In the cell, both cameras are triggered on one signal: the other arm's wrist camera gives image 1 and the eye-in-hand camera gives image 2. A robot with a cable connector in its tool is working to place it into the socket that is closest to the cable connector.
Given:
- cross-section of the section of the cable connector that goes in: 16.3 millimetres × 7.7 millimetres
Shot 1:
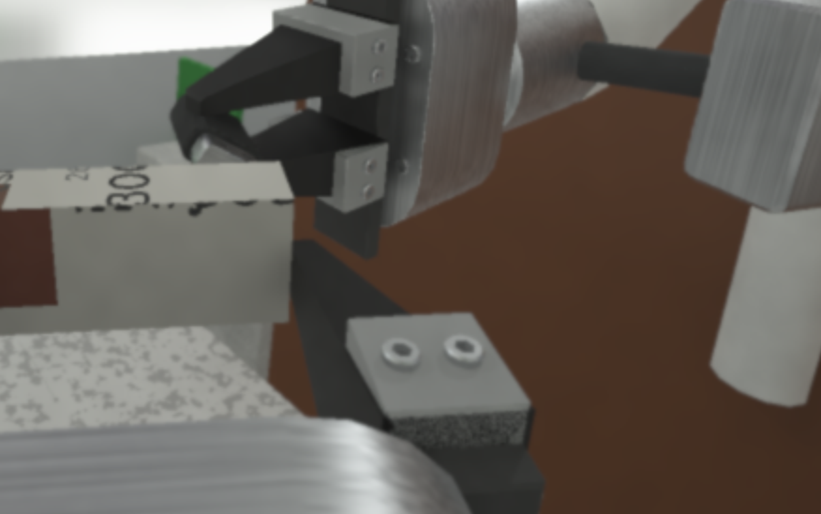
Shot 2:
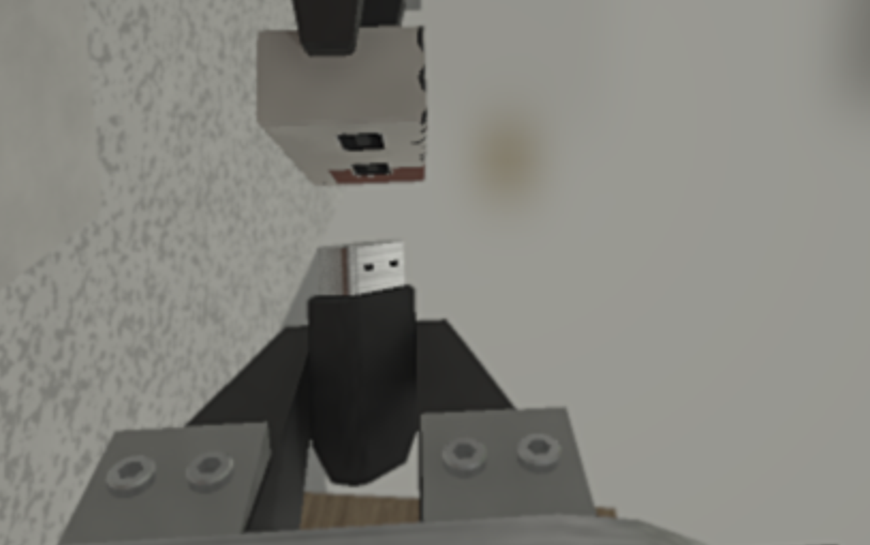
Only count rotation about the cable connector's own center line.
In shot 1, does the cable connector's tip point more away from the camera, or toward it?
Toward

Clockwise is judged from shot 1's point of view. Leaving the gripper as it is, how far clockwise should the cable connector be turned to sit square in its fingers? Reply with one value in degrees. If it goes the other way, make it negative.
-31.8

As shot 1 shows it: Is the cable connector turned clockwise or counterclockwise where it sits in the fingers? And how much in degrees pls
Clockwise, 31.8 degrees

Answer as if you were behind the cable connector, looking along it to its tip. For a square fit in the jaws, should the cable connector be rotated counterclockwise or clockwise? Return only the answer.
Clockwise

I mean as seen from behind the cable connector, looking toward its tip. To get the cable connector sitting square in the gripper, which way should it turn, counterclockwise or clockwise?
Clockwise
